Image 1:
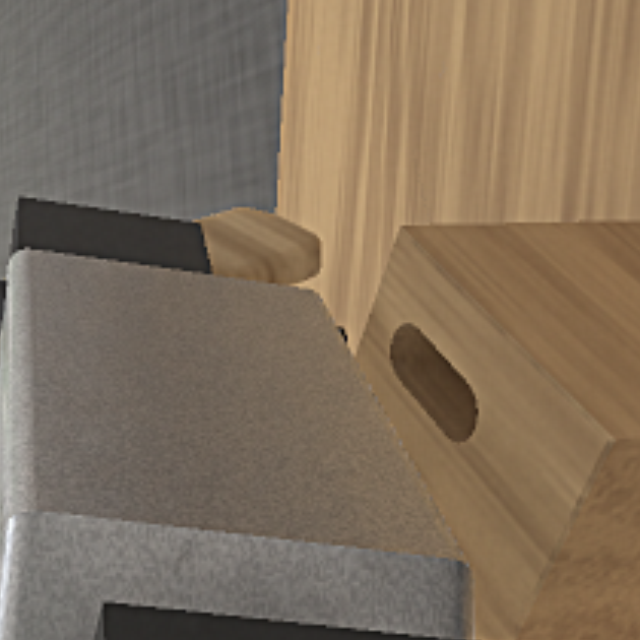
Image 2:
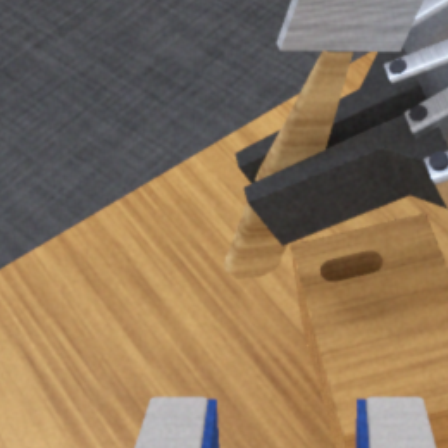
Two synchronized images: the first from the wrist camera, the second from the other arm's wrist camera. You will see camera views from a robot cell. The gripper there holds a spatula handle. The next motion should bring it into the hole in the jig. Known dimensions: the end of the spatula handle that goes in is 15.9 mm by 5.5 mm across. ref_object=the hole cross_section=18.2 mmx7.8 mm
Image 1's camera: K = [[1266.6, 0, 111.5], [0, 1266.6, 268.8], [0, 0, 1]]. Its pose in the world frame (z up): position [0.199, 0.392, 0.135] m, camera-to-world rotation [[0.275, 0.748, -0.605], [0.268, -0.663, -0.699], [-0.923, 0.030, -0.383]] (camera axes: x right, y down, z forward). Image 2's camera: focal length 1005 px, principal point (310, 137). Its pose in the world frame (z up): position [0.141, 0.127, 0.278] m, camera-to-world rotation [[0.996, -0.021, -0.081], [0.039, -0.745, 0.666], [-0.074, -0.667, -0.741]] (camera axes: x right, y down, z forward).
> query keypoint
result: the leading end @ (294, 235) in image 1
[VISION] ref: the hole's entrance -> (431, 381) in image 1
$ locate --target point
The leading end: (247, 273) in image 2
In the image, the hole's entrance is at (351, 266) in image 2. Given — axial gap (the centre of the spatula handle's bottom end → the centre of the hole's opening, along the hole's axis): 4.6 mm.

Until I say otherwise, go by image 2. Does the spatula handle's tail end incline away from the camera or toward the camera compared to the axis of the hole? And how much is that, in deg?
Away, 2°
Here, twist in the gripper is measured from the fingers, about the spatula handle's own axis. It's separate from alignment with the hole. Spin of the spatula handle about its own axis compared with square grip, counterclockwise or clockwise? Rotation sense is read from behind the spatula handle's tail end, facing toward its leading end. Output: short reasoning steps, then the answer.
Across its leading end, its midline runs from (231, 275) to (263, 272)
Square in the fingers, that would run from (231, 273) to (263, 273)
So it's rolled about 6° counterclockwise
So: Counterclockwise
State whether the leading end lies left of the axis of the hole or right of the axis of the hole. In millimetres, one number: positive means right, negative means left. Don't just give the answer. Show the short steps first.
Leading end at (247, 273), hole at (351, 266)
Gap along the axis ≈ 4.6 mm
Pushed straight in, it lands at (249, 282)
Its miss has a component of 103.4 px left
Scale that way ≈ 3.56 px/mm
Offset = 103.4 / 3.56 = 29.0 mm
So: -29.0
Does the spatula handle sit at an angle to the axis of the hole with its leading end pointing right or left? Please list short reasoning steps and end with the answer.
Leading end at (247, 273)
50 mm back along its center line: (298, 148)
If it were straight, that would be at (222, 155)
The difference has a component of 75.8 px right
At about 4.14 px/mm, that's 75.8 / 4.14 = 18.3 mm
Its tail end leans asin(18.3 / 50) = 21° that way, so its leading end points left
So: Left
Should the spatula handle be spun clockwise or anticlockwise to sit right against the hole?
clockwise
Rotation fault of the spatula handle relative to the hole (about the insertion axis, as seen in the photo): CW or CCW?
CCW
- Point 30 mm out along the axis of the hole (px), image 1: (204, 398)
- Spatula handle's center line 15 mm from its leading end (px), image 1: (217, 261)
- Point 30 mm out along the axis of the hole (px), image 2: (346, 199)
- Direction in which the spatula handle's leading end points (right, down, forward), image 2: [-0.29, 0.70, 0.66]
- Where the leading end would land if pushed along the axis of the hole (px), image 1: (323, 234)
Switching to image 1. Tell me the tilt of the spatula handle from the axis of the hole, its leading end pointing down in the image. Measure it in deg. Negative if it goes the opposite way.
-13
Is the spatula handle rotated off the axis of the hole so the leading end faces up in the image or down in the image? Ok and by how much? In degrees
Up, 13°
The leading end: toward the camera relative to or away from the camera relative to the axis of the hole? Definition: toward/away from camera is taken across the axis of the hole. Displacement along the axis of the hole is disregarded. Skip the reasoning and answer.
Away
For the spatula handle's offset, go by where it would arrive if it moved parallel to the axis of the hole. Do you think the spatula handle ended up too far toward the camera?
No
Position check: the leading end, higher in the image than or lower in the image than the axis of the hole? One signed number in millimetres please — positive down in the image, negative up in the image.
-19.0
